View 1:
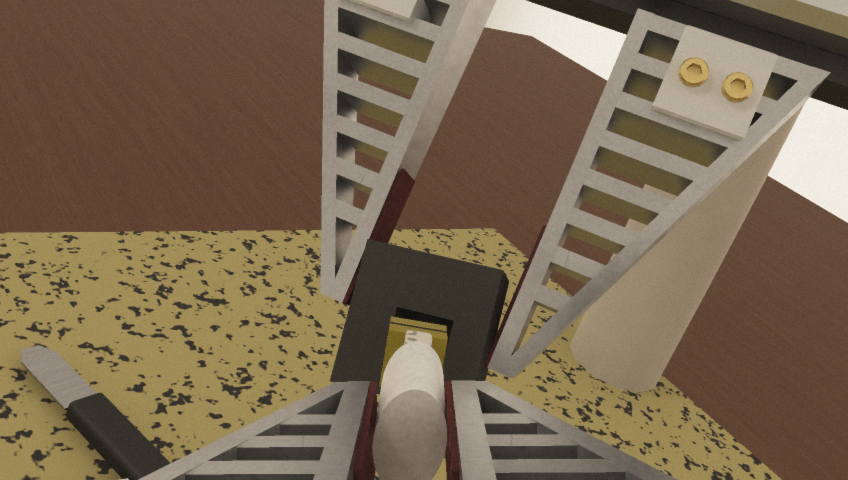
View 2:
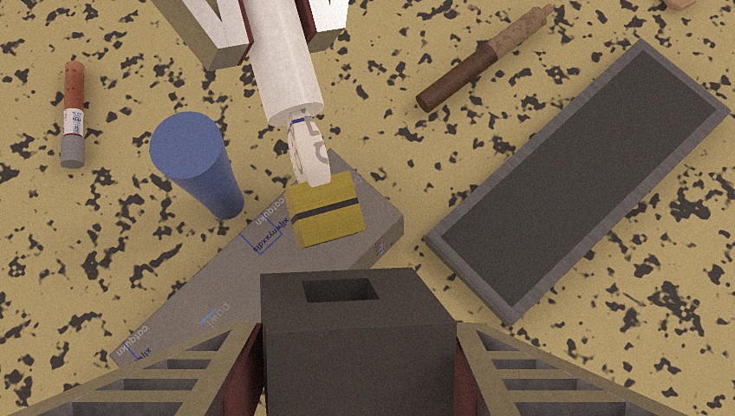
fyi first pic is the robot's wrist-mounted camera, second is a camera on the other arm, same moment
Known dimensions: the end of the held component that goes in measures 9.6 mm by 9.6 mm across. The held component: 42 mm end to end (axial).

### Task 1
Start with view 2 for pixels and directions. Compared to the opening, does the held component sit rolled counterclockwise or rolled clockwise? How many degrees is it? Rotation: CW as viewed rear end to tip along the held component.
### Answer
3° counterclockwise
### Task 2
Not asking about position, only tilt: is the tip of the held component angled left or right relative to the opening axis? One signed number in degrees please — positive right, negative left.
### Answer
16
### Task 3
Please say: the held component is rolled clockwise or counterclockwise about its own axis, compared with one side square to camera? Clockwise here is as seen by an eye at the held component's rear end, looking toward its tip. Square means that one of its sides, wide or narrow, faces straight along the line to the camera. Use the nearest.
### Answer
counterclockwise
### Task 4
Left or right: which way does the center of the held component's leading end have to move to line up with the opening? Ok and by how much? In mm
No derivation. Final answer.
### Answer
1.1 mm right
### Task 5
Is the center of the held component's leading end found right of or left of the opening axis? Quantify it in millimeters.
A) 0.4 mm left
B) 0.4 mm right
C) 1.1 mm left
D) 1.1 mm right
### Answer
C
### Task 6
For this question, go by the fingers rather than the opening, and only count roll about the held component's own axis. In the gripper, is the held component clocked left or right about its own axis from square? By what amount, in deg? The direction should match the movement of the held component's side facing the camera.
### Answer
10° left
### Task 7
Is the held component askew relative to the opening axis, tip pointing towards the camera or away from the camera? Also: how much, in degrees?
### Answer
15° towards
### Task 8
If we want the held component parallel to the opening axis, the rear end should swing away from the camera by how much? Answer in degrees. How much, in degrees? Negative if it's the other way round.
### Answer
-15
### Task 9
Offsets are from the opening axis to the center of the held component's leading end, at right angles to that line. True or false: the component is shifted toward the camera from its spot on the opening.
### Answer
False
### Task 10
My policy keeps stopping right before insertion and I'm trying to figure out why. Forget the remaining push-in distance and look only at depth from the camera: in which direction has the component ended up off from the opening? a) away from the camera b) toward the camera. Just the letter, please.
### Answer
a
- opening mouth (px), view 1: [417, 342]
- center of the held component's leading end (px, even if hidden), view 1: [413, 347]
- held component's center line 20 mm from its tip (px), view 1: [412, 384]
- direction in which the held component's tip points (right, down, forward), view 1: [0.00, -0.16, 0.99]
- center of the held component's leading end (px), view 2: [331, 240]
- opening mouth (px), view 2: [339, 289]
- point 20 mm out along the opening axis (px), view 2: [339, 164]
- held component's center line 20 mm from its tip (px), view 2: [297, 118]
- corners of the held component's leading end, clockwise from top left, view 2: [301, 249], [306, 246], [364, 230], [354, 234]
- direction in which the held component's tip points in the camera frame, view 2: [0.28, 0.96, -0.05]
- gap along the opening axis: 7.9 mm
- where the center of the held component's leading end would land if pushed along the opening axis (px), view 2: [332, 288]
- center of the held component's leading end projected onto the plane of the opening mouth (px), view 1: [421, 349]
